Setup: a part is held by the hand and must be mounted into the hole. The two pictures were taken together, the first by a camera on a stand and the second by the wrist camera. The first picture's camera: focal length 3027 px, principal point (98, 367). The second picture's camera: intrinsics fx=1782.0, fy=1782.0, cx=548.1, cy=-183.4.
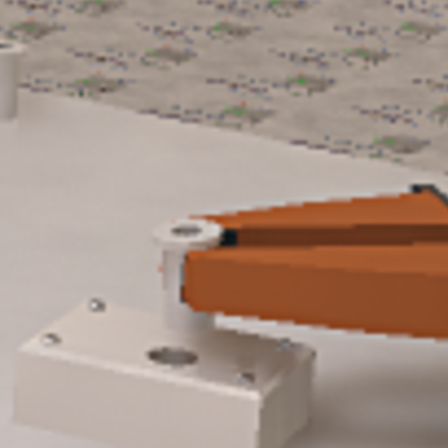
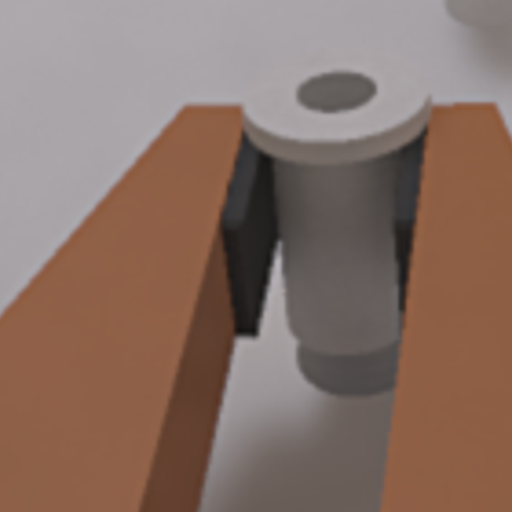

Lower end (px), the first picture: (190, 323)
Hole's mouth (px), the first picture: (172, 356)
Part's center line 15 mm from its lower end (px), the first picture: (188, 257)
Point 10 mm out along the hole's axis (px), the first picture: (176, 313)
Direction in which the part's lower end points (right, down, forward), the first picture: [0.05, 0.93, 0.37]
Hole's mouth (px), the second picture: (360, 348)
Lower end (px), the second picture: (352, 312)
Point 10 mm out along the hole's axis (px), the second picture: (352, 261)
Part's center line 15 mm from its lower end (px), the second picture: (341, 157)
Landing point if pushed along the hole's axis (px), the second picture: (358, 378)
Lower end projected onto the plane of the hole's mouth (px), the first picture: (187, 356)
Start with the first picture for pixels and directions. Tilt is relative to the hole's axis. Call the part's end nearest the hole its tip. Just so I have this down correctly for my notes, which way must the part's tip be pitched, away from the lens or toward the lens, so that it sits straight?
Toward
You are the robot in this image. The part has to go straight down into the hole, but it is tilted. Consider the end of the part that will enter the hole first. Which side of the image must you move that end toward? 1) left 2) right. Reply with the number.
1
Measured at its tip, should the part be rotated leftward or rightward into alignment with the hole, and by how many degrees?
Leftward, 7°
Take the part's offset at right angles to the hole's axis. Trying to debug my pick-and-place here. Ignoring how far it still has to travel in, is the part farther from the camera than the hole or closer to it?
Farther
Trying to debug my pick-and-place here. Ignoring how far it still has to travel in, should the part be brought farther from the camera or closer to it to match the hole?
Closer
